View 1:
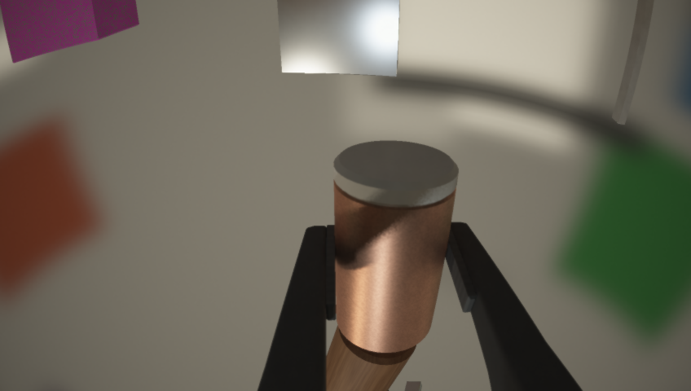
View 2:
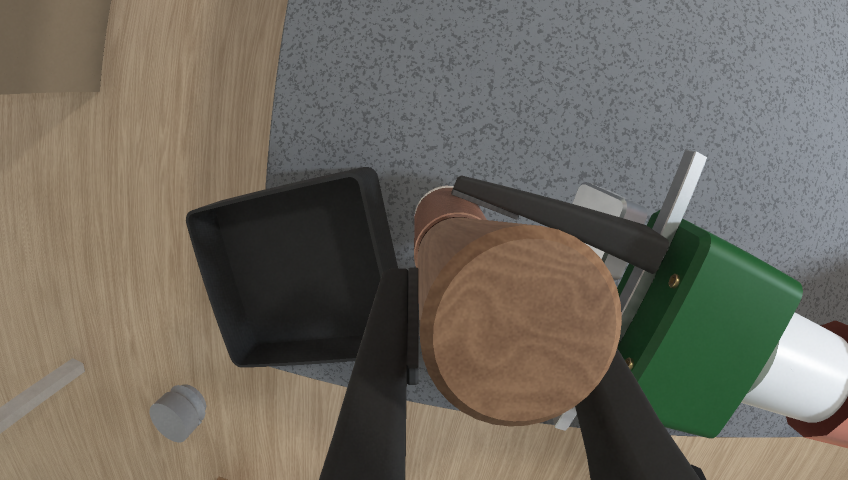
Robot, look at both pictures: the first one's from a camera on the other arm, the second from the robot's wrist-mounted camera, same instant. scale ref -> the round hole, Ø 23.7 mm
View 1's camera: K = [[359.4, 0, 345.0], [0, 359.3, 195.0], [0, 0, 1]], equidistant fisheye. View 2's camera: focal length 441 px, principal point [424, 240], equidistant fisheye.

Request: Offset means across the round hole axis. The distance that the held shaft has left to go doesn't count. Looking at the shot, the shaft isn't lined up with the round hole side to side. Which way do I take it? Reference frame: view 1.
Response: Right
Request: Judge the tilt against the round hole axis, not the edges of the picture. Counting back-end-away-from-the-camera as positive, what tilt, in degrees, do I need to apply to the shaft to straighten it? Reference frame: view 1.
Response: -2 degrees
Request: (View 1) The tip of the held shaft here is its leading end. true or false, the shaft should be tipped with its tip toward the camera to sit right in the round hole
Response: false
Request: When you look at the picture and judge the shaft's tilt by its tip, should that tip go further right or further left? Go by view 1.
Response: The tip should go further left.
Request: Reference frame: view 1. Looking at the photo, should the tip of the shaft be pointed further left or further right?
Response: It should be pointed further left.
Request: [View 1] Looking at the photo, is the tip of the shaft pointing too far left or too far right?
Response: It's pointing too far right.
